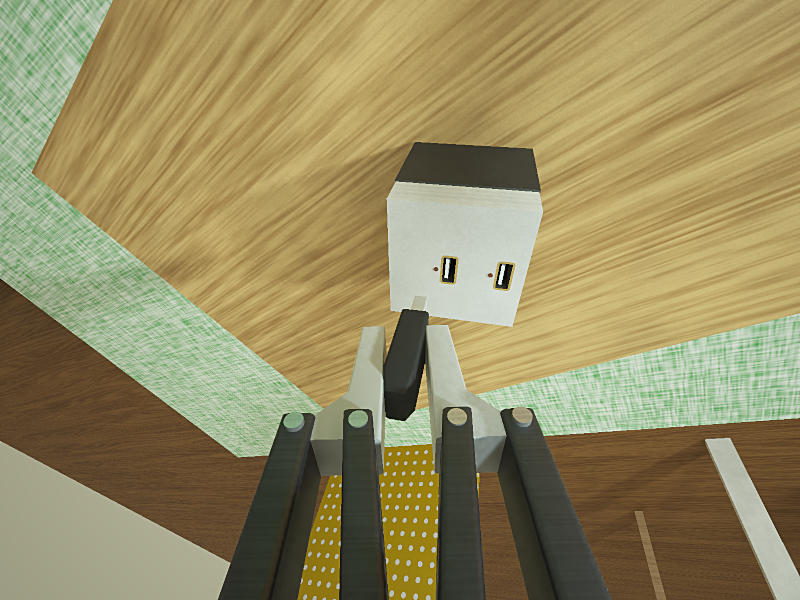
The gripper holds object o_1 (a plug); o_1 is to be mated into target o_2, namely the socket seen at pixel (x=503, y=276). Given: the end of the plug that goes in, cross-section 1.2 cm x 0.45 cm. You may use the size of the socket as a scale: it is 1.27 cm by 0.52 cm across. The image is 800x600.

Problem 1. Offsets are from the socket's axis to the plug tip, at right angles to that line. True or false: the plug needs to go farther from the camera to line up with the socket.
True
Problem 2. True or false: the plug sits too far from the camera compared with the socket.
False
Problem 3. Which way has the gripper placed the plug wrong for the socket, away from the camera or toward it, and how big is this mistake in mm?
Toward the camera, 1 mm.
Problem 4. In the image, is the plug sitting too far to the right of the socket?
No
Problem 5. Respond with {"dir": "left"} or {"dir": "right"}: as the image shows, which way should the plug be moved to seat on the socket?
{"dir": "right"}
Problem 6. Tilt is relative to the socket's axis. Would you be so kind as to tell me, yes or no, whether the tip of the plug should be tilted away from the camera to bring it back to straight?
No
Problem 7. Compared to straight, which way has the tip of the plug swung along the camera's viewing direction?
Away from the camera
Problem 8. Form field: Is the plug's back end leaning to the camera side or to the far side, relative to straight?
The back end leans 4.0° to the camera side.
